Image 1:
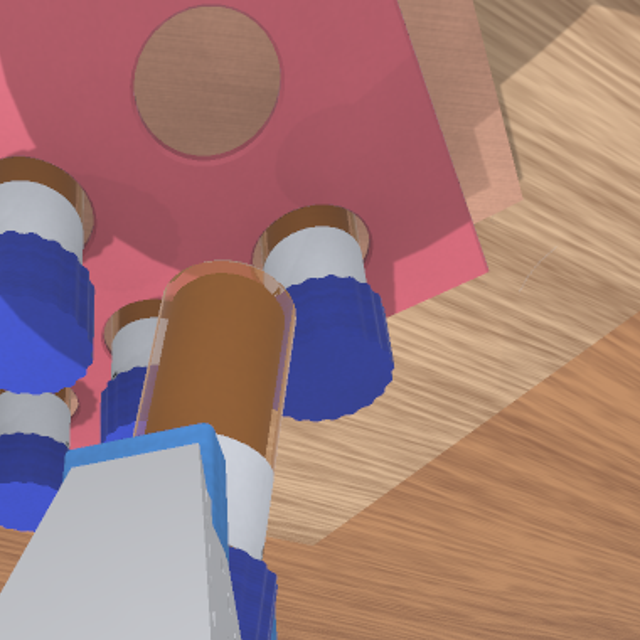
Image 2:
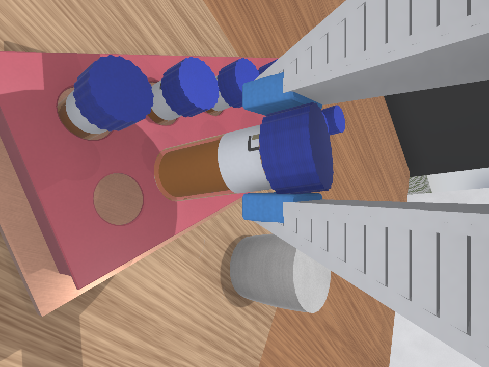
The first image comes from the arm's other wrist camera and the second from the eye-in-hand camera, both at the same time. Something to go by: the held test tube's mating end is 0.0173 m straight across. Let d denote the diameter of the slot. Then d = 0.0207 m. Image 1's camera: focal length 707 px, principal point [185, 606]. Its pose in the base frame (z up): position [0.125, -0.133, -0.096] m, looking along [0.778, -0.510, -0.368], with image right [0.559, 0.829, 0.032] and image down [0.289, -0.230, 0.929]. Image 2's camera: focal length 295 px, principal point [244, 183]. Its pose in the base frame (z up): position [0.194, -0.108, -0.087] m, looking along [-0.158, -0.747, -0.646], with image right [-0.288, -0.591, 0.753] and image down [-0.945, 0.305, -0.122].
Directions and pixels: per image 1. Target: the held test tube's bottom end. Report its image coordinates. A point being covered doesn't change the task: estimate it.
[229, 307]
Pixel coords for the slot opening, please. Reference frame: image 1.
[207, 93]
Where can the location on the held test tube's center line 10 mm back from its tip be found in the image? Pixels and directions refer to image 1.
[217, 372]
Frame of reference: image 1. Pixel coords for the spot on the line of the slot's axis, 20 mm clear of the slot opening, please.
[214, 194]
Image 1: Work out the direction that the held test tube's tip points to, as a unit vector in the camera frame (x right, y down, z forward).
[0.16, -0.94, 0.30]
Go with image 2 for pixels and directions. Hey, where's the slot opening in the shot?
[121, 198]
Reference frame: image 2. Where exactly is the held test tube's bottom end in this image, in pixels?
[172, 175]
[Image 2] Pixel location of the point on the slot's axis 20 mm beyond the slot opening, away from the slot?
[148, 193]
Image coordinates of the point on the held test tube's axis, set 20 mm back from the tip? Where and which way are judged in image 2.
[224, 165]
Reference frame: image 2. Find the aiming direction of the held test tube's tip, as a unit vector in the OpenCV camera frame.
[-0.87, 0.13, 0.48]
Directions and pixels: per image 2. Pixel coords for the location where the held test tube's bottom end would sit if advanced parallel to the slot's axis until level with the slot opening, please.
[120, 187]
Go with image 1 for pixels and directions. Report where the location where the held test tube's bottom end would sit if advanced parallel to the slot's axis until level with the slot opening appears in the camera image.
[216, 123]
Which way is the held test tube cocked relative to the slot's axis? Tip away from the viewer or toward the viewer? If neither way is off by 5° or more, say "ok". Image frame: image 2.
Toward
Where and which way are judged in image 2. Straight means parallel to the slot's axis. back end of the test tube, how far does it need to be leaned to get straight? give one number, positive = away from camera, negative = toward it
-11.8°
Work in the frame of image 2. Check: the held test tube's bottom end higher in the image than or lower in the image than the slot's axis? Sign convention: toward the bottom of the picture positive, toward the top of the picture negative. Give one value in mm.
-4
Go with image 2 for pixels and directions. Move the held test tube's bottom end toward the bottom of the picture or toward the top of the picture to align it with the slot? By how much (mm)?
4 mm down
